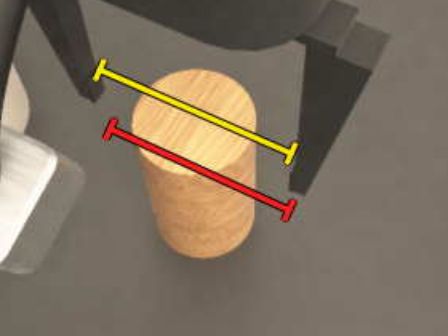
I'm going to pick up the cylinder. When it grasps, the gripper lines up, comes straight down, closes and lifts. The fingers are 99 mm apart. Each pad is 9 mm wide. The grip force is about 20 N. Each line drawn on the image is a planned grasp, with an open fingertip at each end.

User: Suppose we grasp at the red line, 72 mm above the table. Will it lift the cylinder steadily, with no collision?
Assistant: Yes.
